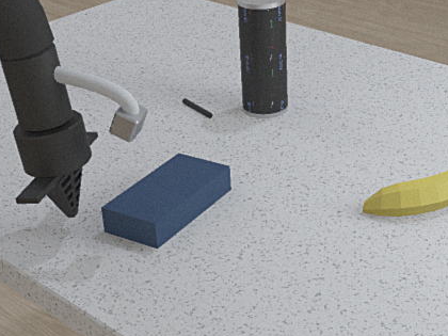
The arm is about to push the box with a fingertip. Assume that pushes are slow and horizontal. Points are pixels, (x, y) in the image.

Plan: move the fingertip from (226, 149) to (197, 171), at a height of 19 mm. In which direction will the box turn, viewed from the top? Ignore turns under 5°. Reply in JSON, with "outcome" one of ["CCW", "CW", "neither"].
{"outcome": "neither"}
